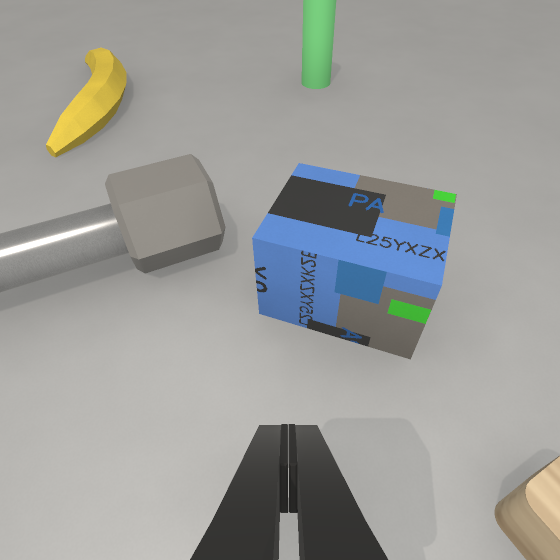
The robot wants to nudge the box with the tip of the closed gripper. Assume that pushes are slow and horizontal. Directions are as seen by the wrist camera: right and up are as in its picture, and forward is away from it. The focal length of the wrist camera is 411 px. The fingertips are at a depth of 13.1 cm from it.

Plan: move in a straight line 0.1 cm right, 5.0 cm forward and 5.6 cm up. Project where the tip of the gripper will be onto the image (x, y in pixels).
(287, 270)

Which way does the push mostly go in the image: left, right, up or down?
up

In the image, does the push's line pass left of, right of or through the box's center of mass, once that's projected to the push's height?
Left of it

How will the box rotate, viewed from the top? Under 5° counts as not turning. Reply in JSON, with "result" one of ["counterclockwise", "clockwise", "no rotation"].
{"result": "clockwise"}
